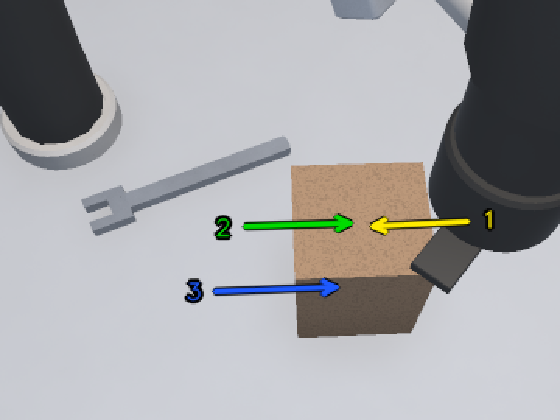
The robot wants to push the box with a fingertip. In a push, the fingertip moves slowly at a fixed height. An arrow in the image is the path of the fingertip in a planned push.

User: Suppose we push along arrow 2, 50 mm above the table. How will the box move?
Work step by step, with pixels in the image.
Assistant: The push goes from (245, 226) to (349, 223).
In the image, it goes mostly right.
The center of mass is at (355, 256).
The push's line passes above the center of mass.
Pushing right, above the center of mass, turns it clockwise.
Answer: It slides, and turns clockwise by about 40° (seen from above).
